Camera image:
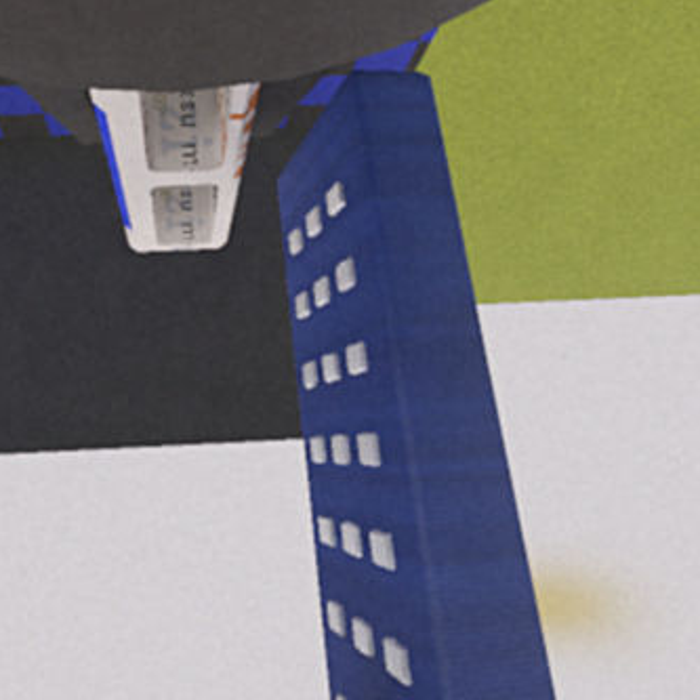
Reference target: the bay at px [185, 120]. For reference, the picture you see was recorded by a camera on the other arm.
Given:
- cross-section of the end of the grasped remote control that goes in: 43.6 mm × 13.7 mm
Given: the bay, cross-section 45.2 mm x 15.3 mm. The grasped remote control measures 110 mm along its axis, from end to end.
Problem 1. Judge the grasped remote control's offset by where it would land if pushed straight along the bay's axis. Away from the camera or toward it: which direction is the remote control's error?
Away from the camera.
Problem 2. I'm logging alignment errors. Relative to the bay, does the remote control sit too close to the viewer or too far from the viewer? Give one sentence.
It sits too far from the viewer.
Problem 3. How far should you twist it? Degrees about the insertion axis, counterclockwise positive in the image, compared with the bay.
+7
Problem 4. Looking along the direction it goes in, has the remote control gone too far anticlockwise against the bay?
No
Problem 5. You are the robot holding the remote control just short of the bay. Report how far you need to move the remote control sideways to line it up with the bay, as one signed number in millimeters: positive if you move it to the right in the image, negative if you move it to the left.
-27.0 mm
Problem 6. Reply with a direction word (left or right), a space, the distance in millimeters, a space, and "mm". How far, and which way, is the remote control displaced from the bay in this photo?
right 27.0 mm
